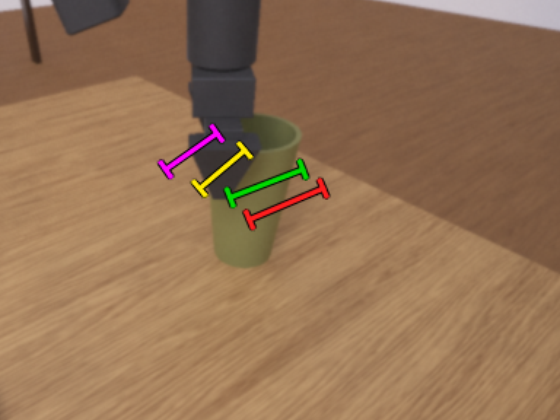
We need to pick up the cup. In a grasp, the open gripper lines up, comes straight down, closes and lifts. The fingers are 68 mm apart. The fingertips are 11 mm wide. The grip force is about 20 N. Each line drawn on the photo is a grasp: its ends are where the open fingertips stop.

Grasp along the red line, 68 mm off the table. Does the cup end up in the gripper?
No
